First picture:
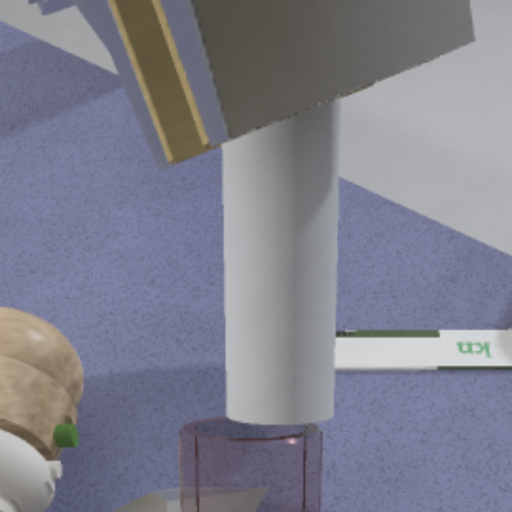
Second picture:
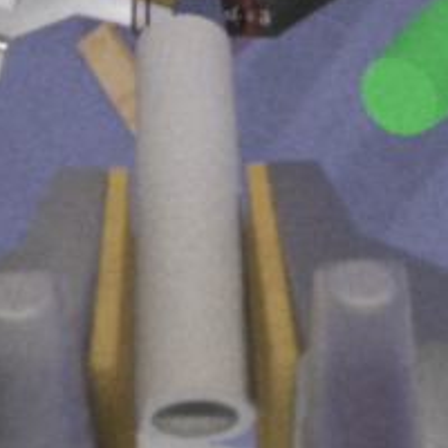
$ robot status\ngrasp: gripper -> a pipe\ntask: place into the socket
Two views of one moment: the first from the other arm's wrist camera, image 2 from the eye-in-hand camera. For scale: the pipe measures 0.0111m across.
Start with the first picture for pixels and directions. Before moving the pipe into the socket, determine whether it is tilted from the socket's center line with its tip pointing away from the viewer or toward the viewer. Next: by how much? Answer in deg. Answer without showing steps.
Away, 1°

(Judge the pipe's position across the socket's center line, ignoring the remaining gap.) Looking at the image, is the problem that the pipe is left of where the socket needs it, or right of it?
It's right of it.

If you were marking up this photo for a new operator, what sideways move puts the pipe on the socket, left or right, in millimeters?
Left, 3 mm
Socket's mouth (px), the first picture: (250, 427)
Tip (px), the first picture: (280, 414)
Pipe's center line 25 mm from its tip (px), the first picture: (280, 152)
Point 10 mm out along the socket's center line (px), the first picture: (250, 330)
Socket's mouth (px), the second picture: (195, 24)
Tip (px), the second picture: (183, 49)
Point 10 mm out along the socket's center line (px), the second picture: (199, 87)
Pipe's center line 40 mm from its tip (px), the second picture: (193, 360)
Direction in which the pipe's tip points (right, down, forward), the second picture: [-0.04, -0.76, 0.65]
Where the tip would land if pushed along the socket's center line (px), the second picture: (182, 40)
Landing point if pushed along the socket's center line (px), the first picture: (279, 428)
